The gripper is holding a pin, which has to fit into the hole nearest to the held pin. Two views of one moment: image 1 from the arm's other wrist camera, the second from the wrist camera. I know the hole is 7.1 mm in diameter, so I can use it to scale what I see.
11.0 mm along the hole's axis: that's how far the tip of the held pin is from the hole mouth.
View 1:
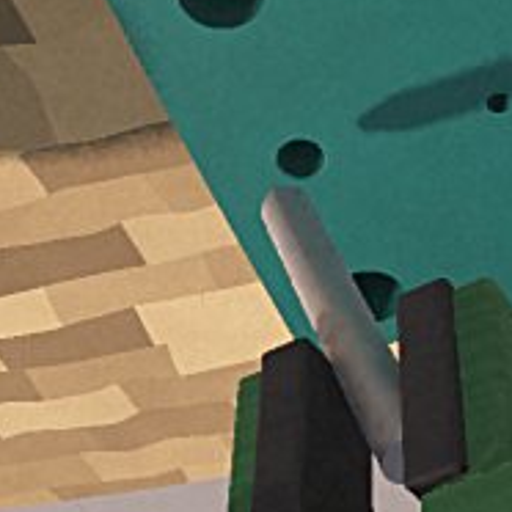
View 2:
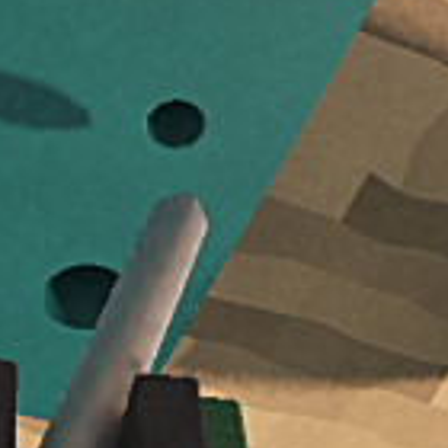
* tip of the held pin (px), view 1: (278, 194)
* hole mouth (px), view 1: (301, 159)
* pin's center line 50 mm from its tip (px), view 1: (394, 421)
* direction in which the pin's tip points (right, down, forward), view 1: [-0.32, -0.40, 0.86]
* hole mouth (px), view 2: (175, 125)
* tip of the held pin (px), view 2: (185, 202)
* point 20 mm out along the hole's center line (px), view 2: (191, 227)
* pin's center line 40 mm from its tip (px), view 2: (86, 428)
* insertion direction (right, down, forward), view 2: [-0.03, -0.56, 0.83]
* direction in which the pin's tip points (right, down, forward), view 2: [0.30, -0.48, 0.82]
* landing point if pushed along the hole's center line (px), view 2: (177, 148)
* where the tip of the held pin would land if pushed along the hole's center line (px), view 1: (282, 146)
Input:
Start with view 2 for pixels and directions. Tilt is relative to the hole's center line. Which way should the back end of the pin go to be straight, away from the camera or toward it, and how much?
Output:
Away from the camera, 7.2 degrees.
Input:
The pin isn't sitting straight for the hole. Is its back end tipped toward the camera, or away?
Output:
Toward
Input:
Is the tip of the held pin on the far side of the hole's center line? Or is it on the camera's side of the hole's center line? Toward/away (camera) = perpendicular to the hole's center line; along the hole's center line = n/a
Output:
far side
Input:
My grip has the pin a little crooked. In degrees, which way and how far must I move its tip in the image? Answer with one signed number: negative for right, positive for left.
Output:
18.1°
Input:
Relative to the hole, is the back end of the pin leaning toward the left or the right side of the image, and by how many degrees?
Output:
Toward the left side, 18.1 degrees
